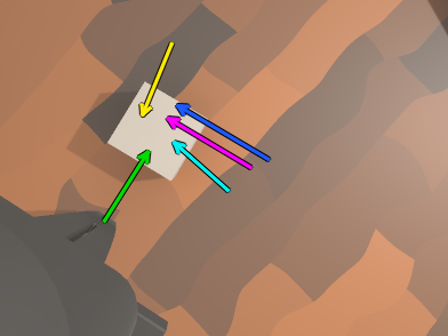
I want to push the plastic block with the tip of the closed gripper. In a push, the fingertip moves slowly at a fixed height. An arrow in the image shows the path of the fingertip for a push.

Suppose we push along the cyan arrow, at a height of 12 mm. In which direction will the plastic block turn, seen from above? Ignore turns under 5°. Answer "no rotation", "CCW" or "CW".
no rotation
